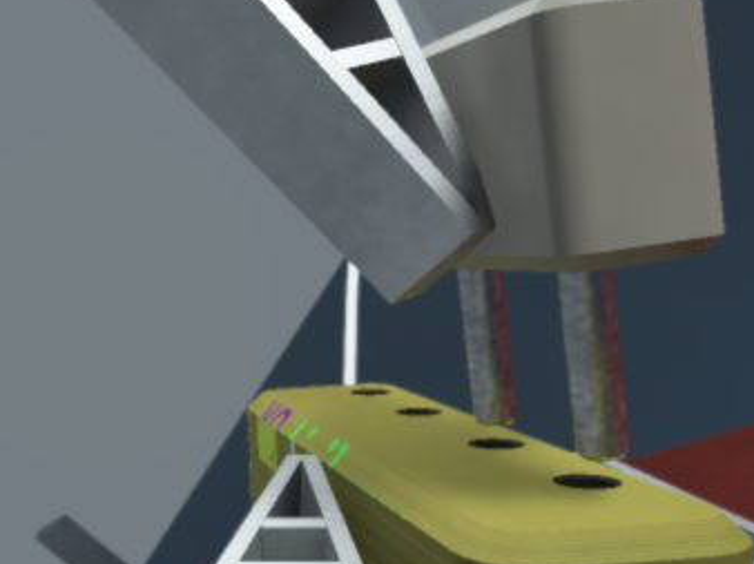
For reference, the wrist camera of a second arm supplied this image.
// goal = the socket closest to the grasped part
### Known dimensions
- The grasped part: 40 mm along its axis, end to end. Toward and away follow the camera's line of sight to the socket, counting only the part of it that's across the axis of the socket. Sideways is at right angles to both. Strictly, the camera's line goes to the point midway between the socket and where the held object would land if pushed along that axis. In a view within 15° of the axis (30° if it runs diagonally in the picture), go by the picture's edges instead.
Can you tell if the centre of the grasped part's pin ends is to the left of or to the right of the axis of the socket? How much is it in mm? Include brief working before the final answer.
Leading end at (545, 438), socket at (537, 461)
Gap along the axis ≈ 3.8 mm
Pushed straight in, it lands at (546, 476)
Its miss has a component of 8.2 px right
Scale that way ≈ 10.57 px/mm
Offset = 8.2 / 10.57 = 0.8 mm
Answer: 0.8 mm right
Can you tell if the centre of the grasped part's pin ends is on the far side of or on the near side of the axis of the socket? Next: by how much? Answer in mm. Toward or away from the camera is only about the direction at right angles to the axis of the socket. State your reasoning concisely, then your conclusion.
Leading end at (545, 438), socket at (537, 461)
Gap along the axis ≈ 3.8 mm
Pushed straight in, it lands at (546, 476)
Its miss has a component of 14.9 px to the near side
Scale that way ≈ 2.16 px/mm
Offset = 14.9 / 2.16 = 6.9 mm
Answer: 6.9 mm to the near side
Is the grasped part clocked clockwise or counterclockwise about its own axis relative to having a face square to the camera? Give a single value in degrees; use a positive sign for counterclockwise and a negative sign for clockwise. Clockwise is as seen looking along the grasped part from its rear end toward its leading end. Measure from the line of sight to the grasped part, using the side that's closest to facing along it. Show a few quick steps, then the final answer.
Across its leading end, its midline runs from (525, 441) to (564, 434)
Square to the camera, that would run from (522, 439) to (568, 437)
So it's rolled about 30° counterclockwise
Answer: 30
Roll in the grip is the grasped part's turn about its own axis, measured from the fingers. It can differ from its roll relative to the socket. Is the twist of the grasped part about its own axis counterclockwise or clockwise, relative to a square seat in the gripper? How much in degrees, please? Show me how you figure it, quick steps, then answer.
Across its leading end, its midline runs from (525, 441) to (564, 434)
Square in the fingers, that would run from (527, 442) to (562, 434)
So it's rolled about 10° clockwise
Answer: 10° clockwise
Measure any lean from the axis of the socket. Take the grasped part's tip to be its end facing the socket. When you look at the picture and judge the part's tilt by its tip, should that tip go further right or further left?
The tip should go further left.
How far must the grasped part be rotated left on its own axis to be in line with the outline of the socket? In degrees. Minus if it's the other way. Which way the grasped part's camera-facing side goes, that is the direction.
3
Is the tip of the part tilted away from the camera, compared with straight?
Yes
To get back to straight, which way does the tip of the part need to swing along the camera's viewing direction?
Toward the camera
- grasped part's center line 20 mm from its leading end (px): (523, 238)
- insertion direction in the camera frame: [0.05, 1.00, 0.06]
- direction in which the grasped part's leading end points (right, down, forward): [0.13, 0.99, 0.06]
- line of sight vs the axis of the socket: 78°
